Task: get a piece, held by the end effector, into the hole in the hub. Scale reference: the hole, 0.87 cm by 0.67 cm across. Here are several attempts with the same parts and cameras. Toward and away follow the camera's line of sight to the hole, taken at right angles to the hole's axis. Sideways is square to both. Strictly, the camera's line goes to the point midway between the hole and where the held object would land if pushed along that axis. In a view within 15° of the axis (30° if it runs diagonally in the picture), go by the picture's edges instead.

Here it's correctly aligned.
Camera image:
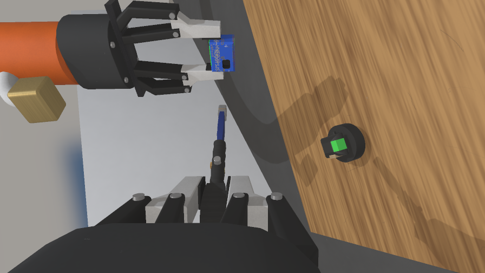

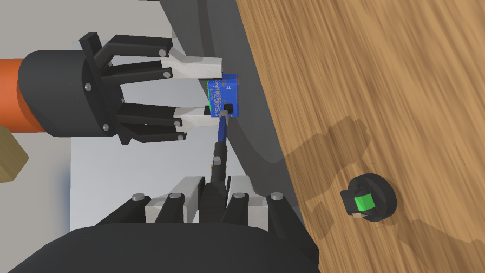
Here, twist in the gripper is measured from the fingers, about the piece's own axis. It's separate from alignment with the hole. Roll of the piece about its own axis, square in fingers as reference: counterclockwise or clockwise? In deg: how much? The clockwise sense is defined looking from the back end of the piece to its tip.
counterclockwise, 5.2 degrees

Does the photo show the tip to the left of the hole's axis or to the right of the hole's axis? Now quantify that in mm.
left, 2.8 mm

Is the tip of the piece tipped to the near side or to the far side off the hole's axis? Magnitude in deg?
near side, 1.3 degrees
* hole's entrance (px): x=228, y=108
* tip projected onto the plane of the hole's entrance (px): x=224, y=112

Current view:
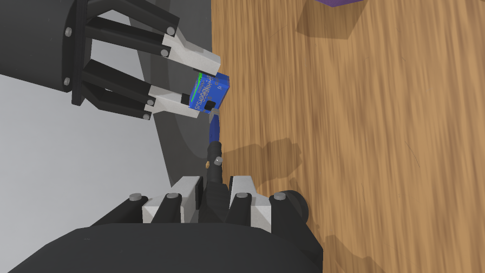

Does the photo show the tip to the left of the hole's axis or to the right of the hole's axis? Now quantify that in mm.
right, 3.2 mm

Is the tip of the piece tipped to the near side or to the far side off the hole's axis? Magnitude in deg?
0.0 degrees
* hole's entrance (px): x=210, y=105
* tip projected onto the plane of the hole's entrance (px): x=214, y=107

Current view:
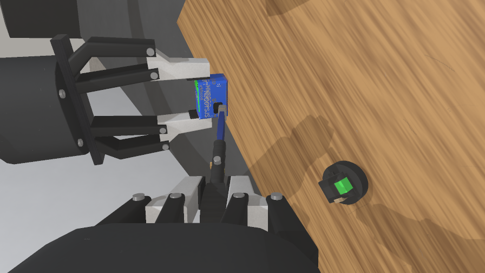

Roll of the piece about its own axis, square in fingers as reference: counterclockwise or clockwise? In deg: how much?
clockwise, 0.2 degrees

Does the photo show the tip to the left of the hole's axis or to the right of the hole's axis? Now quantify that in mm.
right, 2.8 mm

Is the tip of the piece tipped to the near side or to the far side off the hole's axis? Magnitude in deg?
near side, 6.3 degrees
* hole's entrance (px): x=218, y=107
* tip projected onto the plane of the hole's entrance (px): x=222, y=107

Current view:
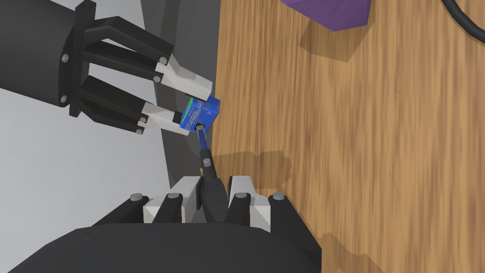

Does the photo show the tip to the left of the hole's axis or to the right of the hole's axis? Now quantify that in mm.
right, 0.9 mm

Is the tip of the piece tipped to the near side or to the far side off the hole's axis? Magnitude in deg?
far side, 18.7 degrees
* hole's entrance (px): x=199, y=127
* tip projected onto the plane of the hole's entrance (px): x=201, y=126

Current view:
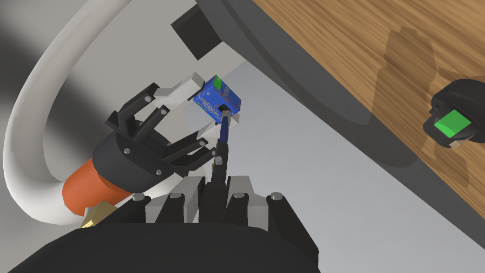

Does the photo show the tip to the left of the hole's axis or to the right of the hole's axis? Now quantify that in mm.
right, 2.2 mm

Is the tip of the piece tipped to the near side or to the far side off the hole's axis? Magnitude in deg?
far side, 0.5 degrees
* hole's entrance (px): x=224, y=109
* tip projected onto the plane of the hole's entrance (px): x=227, y=111

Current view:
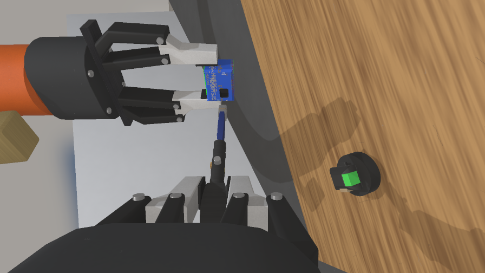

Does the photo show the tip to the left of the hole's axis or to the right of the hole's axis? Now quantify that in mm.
right, 0.1 mm

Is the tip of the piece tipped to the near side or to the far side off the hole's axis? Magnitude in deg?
0.0 degrees
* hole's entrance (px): x=224, y=93
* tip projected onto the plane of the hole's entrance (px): x=224, y=93

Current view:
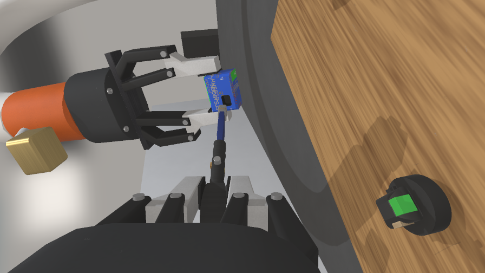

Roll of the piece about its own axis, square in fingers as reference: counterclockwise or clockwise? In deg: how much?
0.0 degrees

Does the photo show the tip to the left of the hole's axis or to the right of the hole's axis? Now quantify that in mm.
right, 0.3 mm

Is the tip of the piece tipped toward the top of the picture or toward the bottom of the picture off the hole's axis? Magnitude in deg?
up, 17.5 degrees
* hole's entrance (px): x=226, y=100
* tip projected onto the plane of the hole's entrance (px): x=226, y=102
